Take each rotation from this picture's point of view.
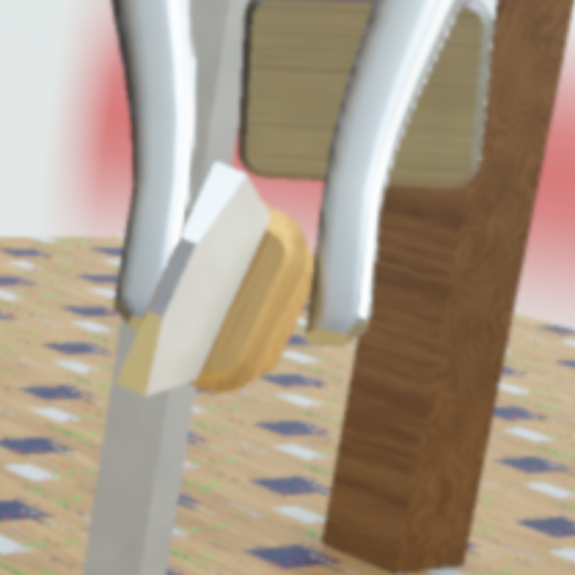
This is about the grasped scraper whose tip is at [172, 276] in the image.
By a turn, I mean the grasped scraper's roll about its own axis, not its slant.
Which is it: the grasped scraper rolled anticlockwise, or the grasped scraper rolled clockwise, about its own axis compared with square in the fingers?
clockwise
